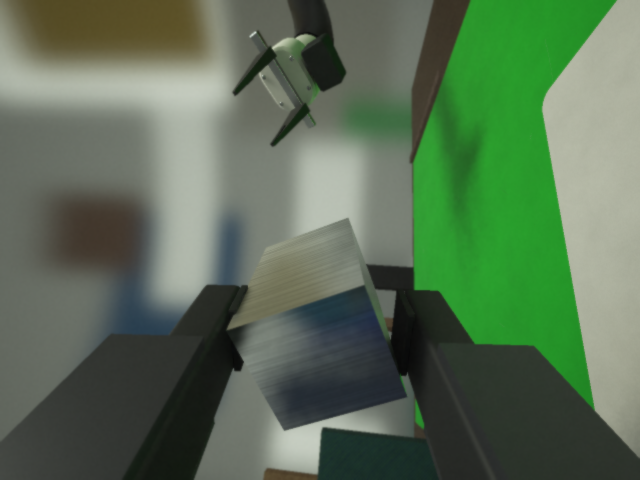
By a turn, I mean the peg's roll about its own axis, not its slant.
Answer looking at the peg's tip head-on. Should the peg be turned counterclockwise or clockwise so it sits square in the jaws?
Counterclockwise

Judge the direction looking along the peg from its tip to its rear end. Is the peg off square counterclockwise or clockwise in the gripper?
Clockwise

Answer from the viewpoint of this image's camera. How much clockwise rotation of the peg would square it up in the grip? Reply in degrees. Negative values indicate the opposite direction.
22
